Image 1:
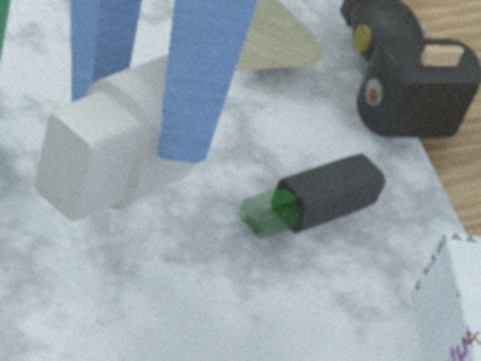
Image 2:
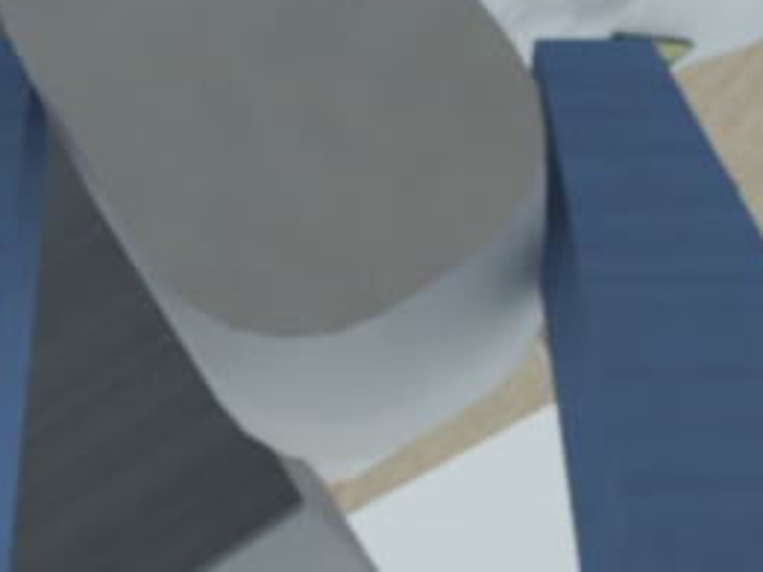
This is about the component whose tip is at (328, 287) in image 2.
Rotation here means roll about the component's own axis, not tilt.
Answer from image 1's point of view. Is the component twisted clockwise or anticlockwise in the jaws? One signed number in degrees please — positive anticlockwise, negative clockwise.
-31
